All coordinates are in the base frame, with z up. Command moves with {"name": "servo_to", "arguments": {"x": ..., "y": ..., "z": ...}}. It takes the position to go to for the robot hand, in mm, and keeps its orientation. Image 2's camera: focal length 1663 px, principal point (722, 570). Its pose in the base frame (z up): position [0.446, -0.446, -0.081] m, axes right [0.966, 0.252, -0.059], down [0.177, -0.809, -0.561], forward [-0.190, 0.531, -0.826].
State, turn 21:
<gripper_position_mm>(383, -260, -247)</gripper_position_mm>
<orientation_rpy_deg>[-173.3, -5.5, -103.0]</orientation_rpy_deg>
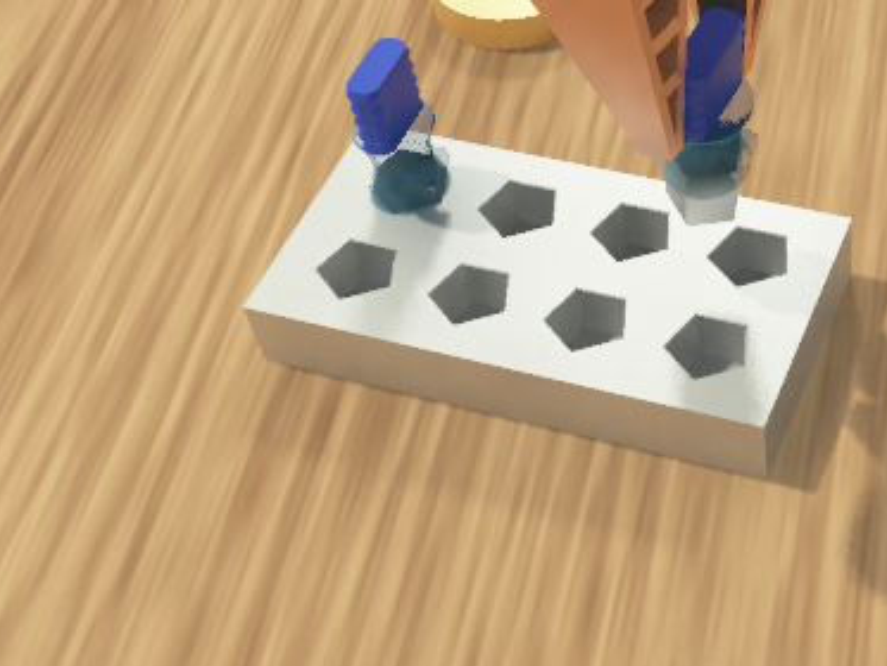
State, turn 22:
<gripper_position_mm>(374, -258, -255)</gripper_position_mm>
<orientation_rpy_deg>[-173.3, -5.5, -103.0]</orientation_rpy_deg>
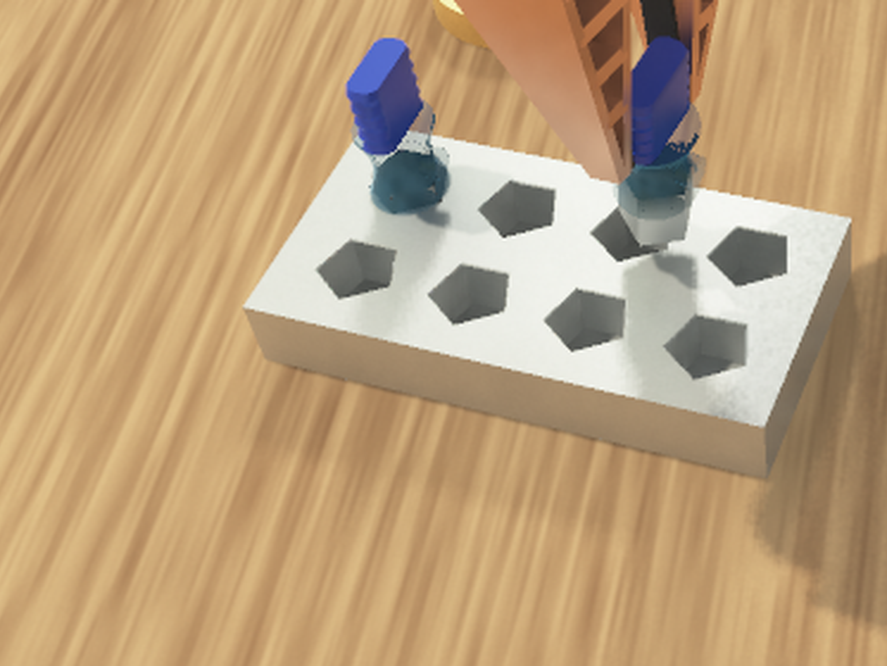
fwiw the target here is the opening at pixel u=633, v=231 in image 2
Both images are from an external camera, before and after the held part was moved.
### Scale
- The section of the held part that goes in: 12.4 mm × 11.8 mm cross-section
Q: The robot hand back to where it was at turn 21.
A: {"name": "servo_to", "arguments": {"x": 383, "y": -260, "z": -247}}
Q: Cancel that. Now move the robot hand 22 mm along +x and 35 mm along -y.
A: {"name": "servo_to", "arguments": {"x": 396, "y": -293, "z": -255}}
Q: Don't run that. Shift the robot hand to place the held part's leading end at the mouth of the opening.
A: {"name": "servo_to", "arguments": {"x": 369, "y": -257, "z": -260}}
